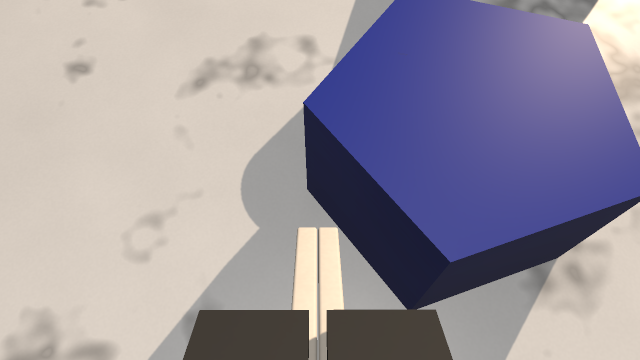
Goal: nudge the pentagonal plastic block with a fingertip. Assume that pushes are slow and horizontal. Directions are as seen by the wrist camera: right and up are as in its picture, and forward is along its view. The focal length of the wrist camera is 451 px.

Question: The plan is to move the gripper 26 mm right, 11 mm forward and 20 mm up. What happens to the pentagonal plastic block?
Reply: It slides along with almost no turn.

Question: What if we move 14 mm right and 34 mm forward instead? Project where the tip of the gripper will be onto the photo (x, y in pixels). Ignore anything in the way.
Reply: [370, 235]

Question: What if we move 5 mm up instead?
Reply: [317, 232]

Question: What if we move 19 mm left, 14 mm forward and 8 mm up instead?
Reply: [232, 210]
